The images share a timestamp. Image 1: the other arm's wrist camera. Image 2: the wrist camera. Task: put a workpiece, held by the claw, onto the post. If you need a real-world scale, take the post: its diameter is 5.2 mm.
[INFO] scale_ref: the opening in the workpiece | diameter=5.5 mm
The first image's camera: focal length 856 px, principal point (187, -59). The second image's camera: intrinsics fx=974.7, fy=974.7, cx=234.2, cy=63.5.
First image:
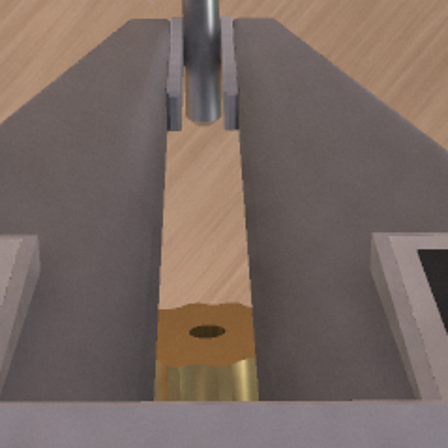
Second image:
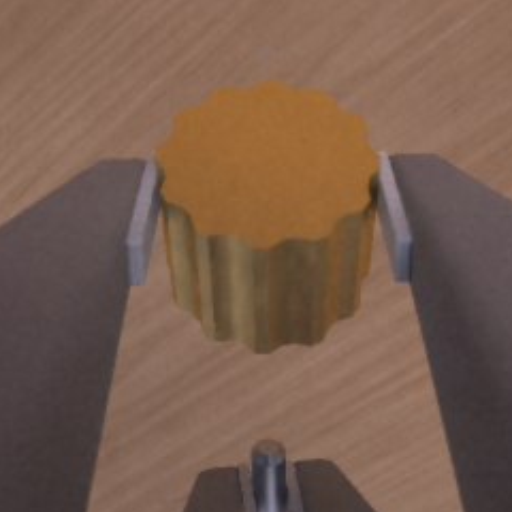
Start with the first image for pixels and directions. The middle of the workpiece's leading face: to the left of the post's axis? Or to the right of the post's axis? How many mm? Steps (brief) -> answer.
Leading end at (207, 331), post at (204, 122)
Gap along the axis ≈ 32.8 mm
Pushed straight on, it lands at (200, 119)
Its miss has a component of 4.2 px to the left
Scale that way ≈ 7.08 px/mm
Offset = 4.2 / 7.08 = 0.6 mm
Final answer: 0.6 mm left
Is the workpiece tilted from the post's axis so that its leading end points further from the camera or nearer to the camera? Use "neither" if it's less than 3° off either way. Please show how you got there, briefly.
Leading end at (207, 331)
10 mm back along its center line: (210, 402)
If it were straight, that would be at (209, 392)
The difference has a component of 11.6 px nearer to the camera
At about 4.61 px/mm, that's 11.6 / 4.61 = 2.5 mm
Its back end leans asin(2.5 / 10) = 14° that way, so its leading end points further from the camera
Final answer: Further
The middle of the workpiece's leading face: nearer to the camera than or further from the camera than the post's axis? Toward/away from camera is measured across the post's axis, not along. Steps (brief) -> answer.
The first image: leading end at (207, 331), post at (204, 122)
The second image: leading end at (267, 264), post at (268, 447)
Let g be the gap along the axis, d the offset away from the first image's camera, and s the offset to the right in the first image
s ≈ -0.6 mm
In the first image it looks 30.2 mm out along the axis: 0.93 g - 0.36 d = 30.2
In the second image it looks 22.4 mm out along the axis: 0.66 g + 0.75 d - 0.07 s = 22.4
Solving: g = 32.8 mm, d = 0.9 mm
Final answer: Further
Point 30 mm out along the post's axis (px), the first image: (210, 318)
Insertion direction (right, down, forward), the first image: [-0.03, -0.99, -0.16]
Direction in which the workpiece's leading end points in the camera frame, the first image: [-0.05, -0.99, 0.09]
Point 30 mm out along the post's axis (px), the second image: (264, 287)
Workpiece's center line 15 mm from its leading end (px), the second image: (267, 190)
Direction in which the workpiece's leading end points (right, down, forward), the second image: [0.03, 0.74, 0.67]
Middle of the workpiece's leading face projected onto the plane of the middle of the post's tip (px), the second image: (271, 440)
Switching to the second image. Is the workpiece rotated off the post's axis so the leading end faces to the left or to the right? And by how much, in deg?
0°
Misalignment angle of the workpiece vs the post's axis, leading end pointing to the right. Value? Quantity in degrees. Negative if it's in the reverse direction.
0
